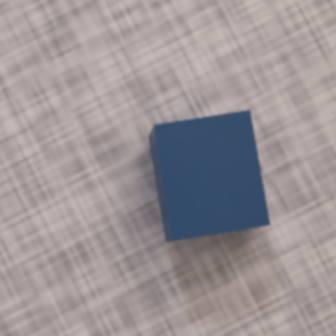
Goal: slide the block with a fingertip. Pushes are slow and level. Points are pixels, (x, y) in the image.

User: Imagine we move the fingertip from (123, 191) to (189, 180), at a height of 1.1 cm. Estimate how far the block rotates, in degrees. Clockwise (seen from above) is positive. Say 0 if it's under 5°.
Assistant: 0
